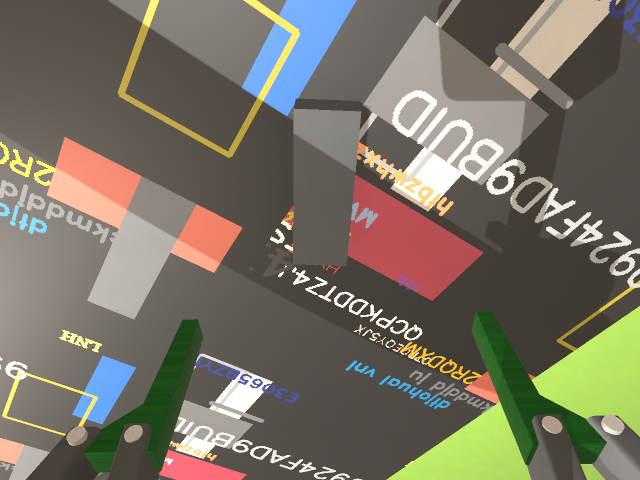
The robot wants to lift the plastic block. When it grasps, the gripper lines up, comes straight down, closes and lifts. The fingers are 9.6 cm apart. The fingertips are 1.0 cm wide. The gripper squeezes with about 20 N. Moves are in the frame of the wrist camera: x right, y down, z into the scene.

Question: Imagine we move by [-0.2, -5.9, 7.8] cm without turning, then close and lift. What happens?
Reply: It's held firmly, and lifts cleanly.

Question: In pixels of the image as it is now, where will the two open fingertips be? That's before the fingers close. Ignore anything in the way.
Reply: [238, 189] and [416, 182]

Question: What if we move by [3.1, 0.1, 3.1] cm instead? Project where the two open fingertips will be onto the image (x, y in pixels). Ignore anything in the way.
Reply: [293, 317] and [519, 310]

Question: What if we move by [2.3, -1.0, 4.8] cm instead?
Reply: [279, 286] and [485, 280]
